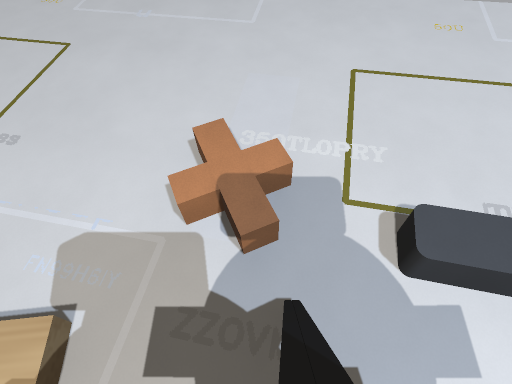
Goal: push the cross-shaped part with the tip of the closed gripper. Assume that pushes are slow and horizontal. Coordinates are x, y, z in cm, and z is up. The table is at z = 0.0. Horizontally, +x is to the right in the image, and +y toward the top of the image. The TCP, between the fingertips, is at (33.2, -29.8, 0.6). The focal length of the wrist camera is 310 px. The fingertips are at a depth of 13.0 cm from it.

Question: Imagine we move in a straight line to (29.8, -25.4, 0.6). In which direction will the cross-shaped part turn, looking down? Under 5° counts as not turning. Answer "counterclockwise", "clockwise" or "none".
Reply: clockwise
